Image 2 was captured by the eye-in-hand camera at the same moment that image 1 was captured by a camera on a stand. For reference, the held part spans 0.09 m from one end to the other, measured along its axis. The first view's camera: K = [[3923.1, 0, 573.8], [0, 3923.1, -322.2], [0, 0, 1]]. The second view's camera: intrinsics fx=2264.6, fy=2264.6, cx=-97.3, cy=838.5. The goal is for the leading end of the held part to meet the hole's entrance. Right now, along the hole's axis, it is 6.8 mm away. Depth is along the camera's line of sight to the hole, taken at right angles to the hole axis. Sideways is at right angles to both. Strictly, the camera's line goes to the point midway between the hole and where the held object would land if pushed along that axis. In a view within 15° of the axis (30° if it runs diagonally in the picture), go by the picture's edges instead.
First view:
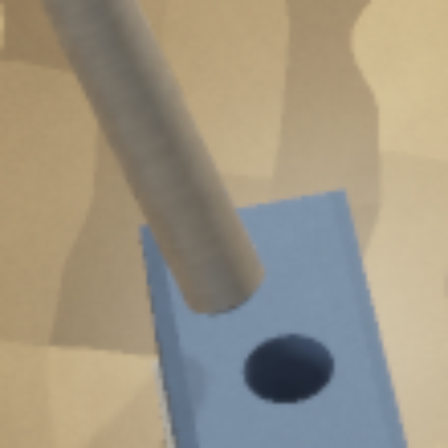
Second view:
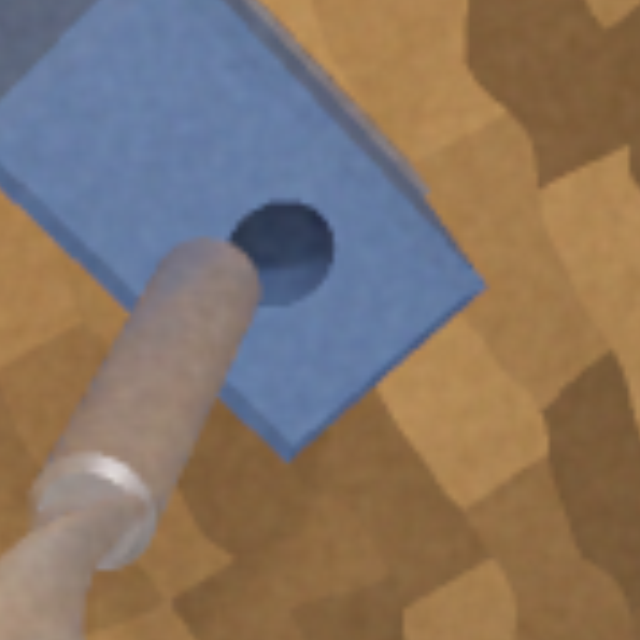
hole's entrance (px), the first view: (288, 368)
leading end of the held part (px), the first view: (228, 293)
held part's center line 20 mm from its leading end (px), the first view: (153, 135)
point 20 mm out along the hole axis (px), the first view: (272, 231)
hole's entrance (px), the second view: (279, 254)
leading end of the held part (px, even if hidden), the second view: (208, 285)
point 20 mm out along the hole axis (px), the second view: (334, 358)
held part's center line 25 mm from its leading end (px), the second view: (140, 418)
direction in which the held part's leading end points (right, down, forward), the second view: [0.30, -0.57, 0.77]
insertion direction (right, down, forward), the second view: [-0.08, -0.60, 0.80]
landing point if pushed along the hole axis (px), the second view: (193, 252)
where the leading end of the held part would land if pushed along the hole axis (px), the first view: (234, 338)

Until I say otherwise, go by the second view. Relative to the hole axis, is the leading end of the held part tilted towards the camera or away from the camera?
away

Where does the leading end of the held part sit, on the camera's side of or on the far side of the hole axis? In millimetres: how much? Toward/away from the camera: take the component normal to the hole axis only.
3.9 mm to the camera's side

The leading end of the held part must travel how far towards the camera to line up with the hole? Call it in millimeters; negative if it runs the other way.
-3.9

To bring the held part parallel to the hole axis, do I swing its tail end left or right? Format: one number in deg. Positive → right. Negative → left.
+19

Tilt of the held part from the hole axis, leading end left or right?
right

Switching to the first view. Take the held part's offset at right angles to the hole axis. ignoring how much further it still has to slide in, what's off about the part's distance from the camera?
it's too far

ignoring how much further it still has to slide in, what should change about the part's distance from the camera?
make it closer

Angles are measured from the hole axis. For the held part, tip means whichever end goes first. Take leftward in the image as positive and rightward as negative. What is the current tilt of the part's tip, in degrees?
-16°
